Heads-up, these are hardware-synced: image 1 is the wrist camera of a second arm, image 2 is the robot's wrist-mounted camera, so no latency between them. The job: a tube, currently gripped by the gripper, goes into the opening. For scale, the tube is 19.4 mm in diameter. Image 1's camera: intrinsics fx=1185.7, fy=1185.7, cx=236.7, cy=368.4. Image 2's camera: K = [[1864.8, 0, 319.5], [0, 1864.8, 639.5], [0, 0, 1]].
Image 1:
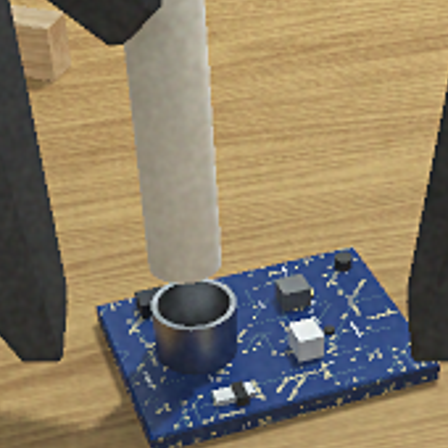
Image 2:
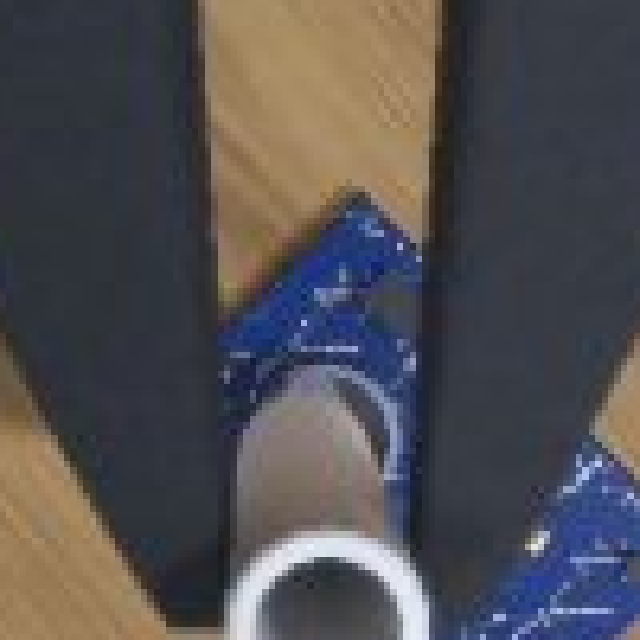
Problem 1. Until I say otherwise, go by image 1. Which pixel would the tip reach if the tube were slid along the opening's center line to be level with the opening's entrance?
(188, 309)
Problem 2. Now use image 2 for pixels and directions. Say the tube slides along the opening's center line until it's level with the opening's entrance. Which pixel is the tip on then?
(305, 439)
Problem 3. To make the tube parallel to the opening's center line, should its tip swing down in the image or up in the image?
up
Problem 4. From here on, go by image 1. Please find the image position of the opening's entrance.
(193, 303)
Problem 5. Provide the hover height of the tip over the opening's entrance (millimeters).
15 mm
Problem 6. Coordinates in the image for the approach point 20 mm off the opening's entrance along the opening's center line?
(189, 243)
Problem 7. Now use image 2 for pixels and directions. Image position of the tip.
(304, 458)
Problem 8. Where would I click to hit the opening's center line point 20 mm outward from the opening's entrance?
(323, 465)
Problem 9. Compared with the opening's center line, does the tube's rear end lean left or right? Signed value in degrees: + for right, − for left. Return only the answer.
2
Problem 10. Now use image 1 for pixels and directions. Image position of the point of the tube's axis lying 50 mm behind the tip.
(169, 86)
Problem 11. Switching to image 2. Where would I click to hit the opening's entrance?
(324, 439)
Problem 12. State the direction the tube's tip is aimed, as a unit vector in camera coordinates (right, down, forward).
[-0.03, -0.25, 0.97]
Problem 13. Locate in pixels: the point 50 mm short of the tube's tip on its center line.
(313, 525)
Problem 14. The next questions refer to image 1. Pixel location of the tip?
(185, 263)
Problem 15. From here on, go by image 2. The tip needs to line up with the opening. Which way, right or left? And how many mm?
right, 3 mm
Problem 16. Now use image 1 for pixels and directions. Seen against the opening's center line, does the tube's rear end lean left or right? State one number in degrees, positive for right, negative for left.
-1
